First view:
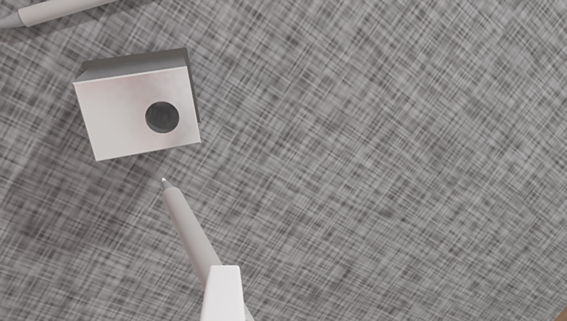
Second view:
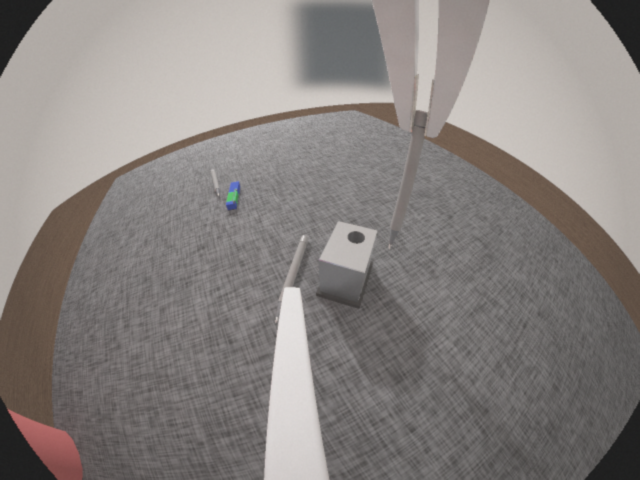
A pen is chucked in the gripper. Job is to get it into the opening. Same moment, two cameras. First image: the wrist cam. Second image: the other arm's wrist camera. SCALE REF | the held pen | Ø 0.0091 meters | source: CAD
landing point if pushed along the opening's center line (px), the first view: (162, 177)
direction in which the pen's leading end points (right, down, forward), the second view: [-0.07, 0.81, 0.58]
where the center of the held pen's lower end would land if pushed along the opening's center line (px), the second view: (388, 250)
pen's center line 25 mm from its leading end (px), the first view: (173, 198)
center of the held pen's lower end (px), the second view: (389, 248)
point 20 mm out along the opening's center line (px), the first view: (162, 128)
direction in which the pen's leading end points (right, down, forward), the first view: [-0.43, -0.32, 0.85]
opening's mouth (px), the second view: (356, 237)
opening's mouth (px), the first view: (162, 117)
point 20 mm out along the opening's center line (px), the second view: (358, 220)
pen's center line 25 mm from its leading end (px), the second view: (396, 224)
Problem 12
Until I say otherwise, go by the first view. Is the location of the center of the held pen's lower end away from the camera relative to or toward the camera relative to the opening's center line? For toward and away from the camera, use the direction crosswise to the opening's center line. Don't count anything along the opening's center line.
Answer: away
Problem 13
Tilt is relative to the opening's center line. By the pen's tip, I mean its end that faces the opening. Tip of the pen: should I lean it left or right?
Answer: Right.
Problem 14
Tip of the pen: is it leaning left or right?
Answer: Left.
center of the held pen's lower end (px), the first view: (162, 178)
